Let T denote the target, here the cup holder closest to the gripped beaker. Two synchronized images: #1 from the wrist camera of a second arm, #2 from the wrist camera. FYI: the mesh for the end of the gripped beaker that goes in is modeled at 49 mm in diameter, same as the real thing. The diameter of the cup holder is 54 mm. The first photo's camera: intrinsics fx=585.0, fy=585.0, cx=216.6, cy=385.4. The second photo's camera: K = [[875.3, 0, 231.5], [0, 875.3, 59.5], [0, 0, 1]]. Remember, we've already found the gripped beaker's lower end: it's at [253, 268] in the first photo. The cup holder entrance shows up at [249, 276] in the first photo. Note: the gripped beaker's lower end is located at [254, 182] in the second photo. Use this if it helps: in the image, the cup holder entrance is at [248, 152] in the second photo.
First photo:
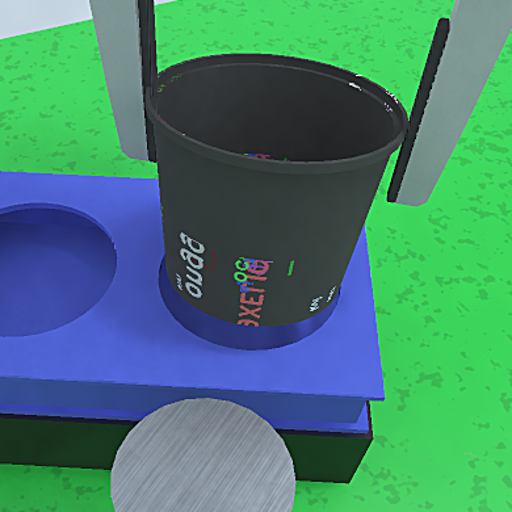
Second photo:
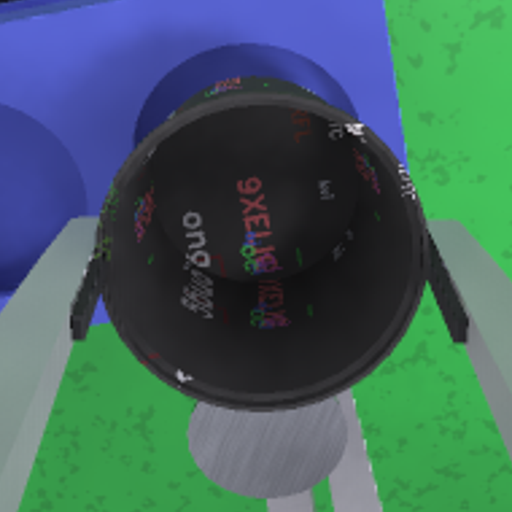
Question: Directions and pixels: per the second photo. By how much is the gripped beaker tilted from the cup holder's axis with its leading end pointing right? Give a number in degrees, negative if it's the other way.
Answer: -1
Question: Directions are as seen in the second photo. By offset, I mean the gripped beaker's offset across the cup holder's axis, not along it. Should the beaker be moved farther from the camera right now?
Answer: No
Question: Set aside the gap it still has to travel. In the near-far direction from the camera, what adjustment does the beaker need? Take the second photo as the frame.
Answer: Move it nearer the camera.
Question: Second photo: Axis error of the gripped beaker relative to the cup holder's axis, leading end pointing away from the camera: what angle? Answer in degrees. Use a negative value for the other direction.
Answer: 11
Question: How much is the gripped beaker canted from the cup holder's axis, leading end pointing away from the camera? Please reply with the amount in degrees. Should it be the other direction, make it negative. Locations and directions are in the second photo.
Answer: 11
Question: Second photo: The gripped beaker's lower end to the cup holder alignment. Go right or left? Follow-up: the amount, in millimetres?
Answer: left, 1.3 mm
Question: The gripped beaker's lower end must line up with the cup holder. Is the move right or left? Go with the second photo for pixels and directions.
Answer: left
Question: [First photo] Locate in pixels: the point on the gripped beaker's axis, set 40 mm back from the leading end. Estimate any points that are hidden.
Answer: [273, 126]
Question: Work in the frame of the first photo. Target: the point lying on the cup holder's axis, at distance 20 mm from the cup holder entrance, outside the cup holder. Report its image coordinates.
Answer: [254, 224]
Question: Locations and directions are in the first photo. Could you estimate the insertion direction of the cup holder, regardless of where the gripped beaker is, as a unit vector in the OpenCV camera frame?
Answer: [-0.02, 0.53, 0.85]
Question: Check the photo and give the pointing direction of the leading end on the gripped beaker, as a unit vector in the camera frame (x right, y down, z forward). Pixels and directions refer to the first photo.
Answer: [-0.07, 0.67, 0.74]
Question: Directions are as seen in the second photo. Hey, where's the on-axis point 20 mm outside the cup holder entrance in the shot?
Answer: [249, 193]
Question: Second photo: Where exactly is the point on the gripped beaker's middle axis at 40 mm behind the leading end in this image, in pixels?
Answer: [260, 245]
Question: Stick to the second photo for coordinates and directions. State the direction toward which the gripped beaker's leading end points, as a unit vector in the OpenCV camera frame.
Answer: [0.00, -0.15, 0.99]
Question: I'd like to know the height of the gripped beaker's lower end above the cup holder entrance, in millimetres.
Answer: 7.6 mm
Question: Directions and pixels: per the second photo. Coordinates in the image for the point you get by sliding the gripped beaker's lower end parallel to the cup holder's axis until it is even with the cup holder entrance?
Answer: [254, 167]
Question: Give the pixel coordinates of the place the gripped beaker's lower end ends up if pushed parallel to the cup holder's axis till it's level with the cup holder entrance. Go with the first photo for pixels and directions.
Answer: [251, 286]
